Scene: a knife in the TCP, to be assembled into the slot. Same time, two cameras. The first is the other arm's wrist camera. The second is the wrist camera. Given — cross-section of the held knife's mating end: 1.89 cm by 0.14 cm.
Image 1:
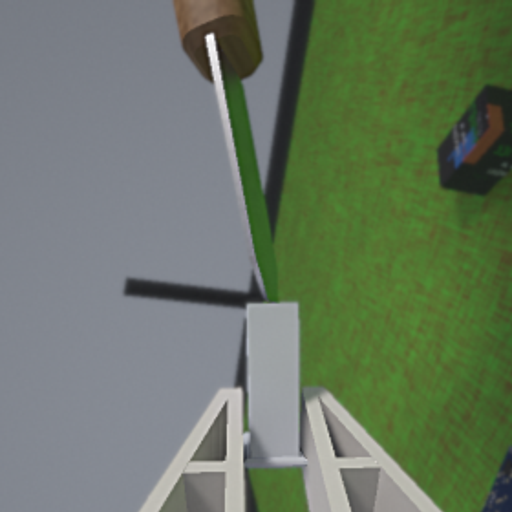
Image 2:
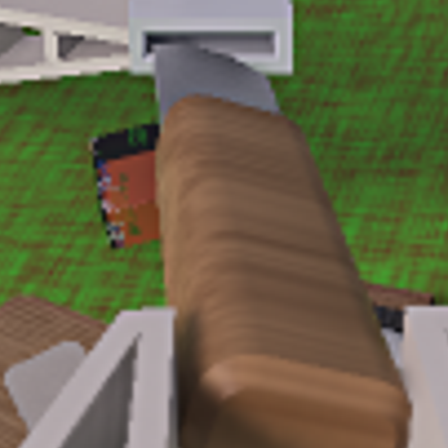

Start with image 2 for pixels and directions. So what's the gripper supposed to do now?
Swing the knife's rear end 4° left and 10° to the far side, pivoting on its tip. Turn it 17° counterclockwise, as seen from its rear end. Then guide it straight in.
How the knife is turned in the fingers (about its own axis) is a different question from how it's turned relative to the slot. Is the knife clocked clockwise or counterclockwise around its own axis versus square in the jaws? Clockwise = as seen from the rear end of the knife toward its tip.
Clockwise
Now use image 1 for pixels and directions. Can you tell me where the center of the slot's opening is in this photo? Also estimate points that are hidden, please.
(269, 307)
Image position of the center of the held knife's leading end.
(271, 302)
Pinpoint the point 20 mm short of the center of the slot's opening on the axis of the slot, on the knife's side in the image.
(267, 207)
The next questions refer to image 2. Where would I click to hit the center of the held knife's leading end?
(207, 51)
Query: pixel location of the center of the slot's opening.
(211, 46)
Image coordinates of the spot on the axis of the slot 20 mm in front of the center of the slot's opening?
(211, 103)
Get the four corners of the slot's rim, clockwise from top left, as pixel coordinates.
(146, 35), (275, 35), (274, 56), (147, 57)
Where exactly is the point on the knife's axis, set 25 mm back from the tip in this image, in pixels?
(218, 97)
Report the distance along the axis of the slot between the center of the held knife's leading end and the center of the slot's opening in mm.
1.1 mm
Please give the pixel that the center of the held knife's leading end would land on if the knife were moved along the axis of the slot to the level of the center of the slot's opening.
(207, 48)
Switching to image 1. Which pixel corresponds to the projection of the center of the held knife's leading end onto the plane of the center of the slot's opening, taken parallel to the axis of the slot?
(271, 307)
